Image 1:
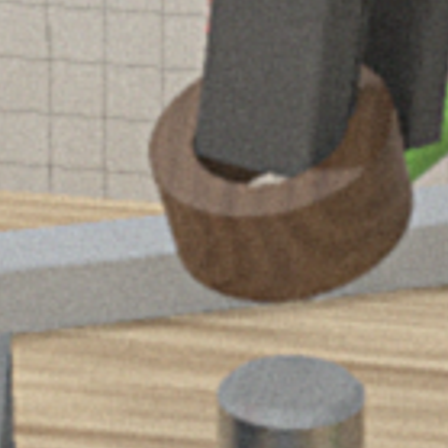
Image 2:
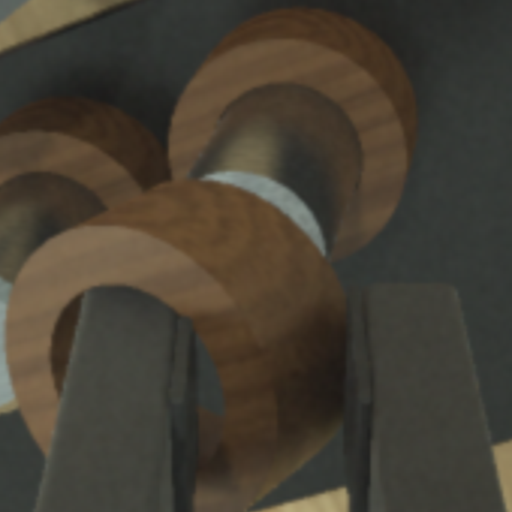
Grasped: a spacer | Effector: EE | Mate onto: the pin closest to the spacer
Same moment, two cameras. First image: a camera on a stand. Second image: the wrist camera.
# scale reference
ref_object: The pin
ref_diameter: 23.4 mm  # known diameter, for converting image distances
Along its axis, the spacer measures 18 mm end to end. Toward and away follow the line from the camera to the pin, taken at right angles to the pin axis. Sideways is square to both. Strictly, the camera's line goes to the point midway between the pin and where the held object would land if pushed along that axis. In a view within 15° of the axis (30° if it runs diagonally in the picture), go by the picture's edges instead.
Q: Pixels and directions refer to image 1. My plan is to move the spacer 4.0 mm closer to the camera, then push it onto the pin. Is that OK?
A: Not yet. Swing the spacer's tail end 12° right and 18° farther from the camera, pivoting on its leading end. Then make that move, and push it straight on.
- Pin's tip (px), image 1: [291, 382]
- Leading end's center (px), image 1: [294, 218]
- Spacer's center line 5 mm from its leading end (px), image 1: [287, 194]
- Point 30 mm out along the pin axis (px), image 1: [295, 206]
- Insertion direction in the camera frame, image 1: [-0.01, 0.91, 0.41]
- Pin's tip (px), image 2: [237, 259]
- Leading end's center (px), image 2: [223, 328]
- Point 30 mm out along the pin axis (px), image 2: [189, 357]
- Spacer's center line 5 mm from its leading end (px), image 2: [200, 343]
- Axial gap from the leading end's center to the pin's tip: 26.1 mm
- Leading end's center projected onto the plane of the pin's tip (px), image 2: [261, 245]
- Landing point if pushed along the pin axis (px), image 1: [291, 370]

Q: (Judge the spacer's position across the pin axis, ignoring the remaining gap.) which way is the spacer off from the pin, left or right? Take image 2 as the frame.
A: right

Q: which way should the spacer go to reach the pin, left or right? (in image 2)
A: left
